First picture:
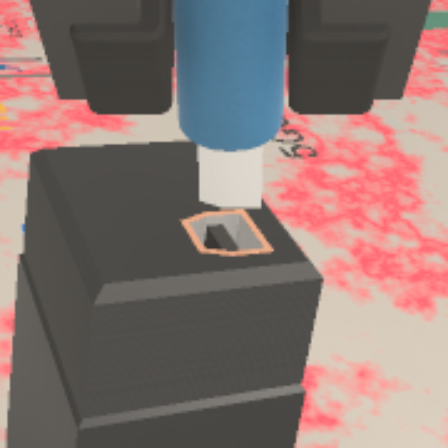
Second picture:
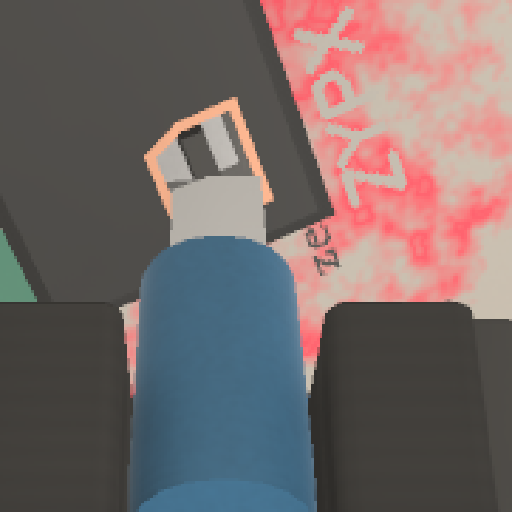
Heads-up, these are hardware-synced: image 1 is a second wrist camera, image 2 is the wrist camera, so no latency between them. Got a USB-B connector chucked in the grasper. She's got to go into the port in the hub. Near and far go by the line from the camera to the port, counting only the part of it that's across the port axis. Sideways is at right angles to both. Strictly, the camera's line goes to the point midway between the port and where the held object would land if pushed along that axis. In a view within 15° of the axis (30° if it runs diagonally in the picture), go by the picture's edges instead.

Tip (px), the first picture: (230, 184)
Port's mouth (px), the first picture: (224, 232)
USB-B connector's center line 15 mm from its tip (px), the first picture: (230, 91)
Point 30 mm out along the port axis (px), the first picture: (260, 8)
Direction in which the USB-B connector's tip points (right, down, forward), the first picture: [0.00, 0.77, 0.64]
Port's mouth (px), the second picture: (206, 170)
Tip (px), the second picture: (215, 216)
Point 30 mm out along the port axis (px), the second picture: (272, 285)
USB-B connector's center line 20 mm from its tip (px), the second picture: (218, 377)
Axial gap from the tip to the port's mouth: 7.9 mm
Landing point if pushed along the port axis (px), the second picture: (202, 191)
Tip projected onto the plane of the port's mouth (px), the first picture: (221, 240)
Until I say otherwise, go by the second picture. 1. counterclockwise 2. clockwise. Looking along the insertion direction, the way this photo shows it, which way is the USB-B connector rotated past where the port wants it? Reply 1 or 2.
2
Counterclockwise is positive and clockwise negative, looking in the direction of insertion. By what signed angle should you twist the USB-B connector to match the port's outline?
+20°
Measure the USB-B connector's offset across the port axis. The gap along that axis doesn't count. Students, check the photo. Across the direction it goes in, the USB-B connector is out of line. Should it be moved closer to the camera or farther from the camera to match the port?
Closer
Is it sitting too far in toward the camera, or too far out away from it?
Too far out away from it
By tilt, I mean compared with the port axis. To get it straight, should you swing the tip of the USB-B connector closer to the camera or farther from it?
farther
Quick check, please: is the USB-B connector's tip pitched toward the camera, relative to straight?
Yes
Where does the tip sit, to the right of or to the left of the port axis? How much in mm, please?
1.2 mm left
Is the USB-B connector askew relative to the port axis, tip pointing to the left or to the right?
Right
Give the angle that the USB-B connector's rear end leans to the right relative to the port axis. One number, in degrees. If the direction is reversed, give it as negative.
-15
